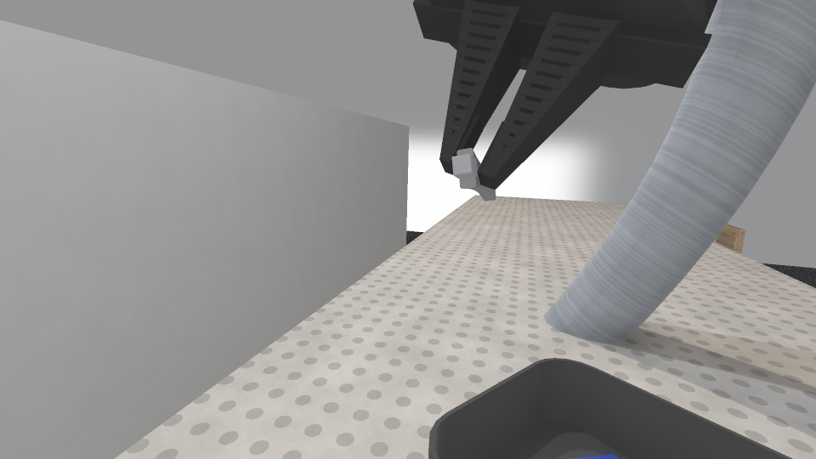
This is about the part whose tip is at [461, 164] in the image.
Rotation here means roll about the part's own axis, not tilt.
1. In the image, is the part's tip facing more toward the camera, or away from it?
Toward
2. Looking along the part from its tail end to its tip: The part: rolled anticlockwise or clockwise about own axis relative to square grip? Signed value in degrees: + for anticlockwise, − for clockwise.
-27
